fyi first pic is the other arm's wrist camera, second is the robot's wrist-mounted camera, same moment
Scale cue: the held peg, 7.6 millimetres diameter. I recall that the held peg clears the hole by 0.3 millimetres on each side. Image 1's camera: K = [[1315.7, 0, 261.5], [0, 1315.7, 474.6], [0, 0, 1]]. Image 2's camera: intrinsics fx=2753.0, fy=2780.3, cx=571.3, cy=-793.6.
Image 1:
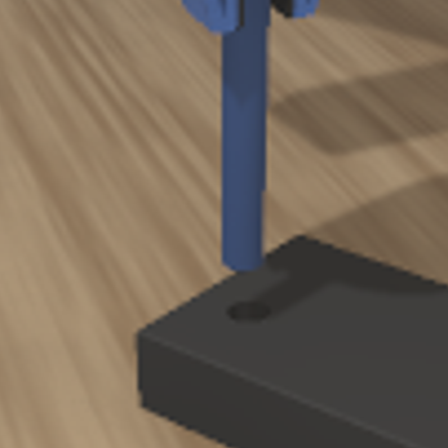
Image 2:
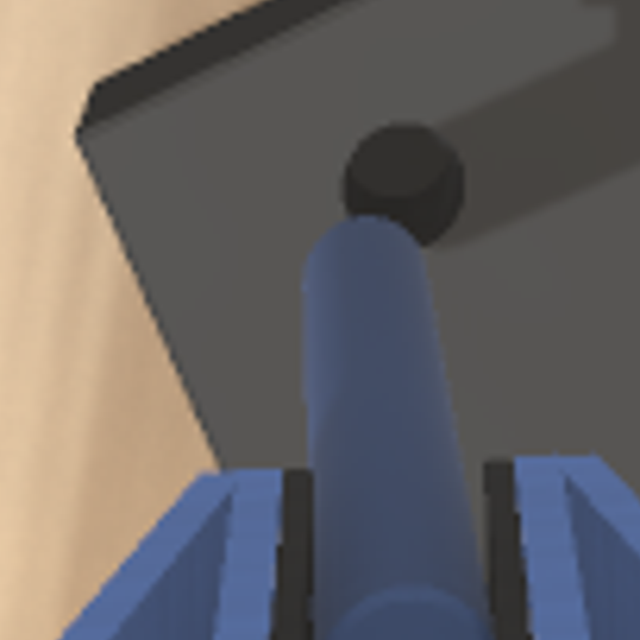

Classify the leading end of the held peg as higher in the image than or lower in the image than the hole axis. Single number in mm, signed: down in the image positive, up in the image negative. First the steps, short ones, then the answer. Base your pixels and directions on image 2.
Tip at x=364, y=279, hole at x=404, y=186
Gap along the axis ≈ 11.9 mm
Pushed straight in, it lands at x=361, y=227
Its miss has a component of 39.8 px down in the image
Scale that way ≈ 15.89 px/mm
Offset = 39.8 / 15.89 = 2.5 mm
So: +2.5
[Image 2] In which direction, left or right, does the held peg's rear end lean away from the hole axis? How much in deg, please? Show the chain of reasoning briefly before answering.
Tip at x=364, y=279
50 mm back along its center line: x=400, y=612
If it were straight, that would be at x=386, y=604
The difference has a component of 14.2 px right
At about 23.2 px/mm, that's 14.2 / 23.2 = 0.6 mm
Its rear end leans asin(0.6 / 50) = 1° that way, so its tip points left
So: right, 1°
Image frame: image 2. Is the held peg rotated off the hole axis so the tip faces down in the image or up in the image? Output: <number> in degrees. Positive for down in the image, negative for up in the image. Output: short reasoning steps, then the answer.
Tip at x=364, y=279
50 mm back along its center line: x=400, y=612
If it were straight, that would be at x=386, y=604
The difference has a component of 8.0 px down in the image
At about 24.47 px/mm, that's 8.0 / 24.47 = 0.3 mm
Its rear end leans asin(0.3 / 50) = 0° that way
So: 0
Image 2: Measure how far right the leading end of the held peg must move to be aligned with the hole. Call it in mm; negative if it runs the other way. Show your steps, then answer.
Tip at x=364, y=279, hole at x=404, y=186
Gap along the axis ≈ 11.9 mm
Pushed straight in, it lands at x=361, y=227
Its miss has a component of 42.3 px left
Scale that way ≈ 15.28 px/mm
Offset = 42.3 / 15.28 = 2.8 mm
So: +2.8
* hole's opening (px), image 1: x=248, y=311
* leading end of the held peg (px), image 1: x=241, y=262
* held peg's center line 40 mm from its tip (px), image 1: x=245, y=39
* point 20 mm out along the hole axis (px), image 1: x=249, y=213
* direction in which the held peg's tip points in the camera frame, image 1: [-0.02, 0.80, 0.60]
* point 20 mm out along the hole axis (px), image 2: x=415, y=271
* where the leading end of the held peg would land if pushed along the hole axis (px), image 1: x=241, y=321
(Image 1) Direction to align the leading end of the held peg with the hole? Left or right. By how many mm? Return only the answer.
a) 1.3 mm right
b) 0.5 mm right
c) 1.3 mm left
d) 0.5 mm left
a
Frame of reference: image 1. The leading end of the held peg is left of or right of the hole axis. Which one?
left
